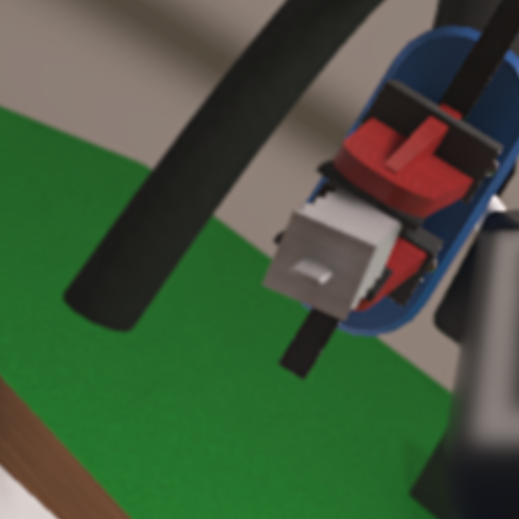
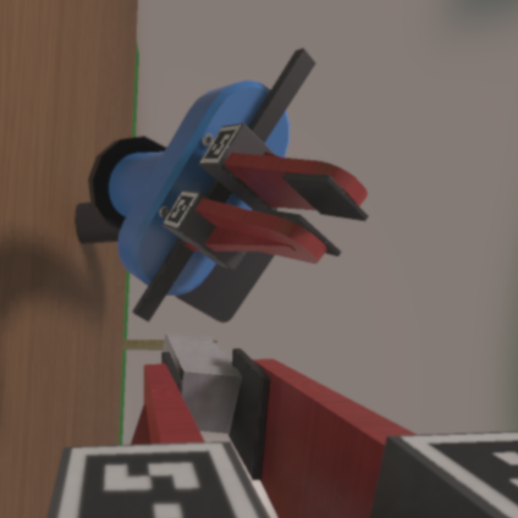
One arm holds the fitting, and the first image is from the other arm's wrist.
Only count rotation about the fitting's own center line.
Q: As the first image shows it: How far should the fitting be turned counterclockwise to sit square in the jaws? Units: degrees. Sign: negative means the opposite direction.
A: -9
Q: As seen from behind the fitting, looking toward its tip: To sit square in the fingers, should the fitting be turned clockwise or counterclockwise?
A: counterclockwise
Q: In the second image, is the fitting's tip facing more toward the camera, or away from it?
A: away
